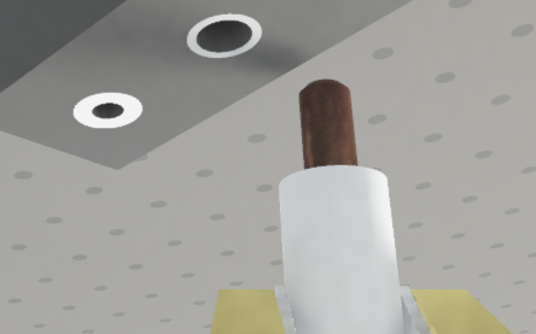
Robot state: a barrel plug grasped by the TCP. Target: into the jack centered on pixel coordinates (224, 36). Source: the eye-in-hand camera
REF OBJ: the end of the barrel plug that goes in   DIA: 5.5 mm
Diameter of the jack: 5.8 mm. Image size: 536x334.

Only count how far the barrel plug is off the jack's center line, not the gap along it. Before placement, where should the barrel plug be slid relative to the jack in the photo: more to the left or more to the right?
It should be slid more to the left.
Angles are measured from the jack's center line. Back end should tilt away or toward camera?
toward
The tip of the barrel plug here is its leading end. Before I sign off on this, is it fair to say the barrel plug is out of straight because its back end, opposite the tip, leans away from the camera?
Yes
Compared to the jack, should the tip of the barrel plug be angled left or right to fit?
Left.
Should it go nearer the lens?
Yes
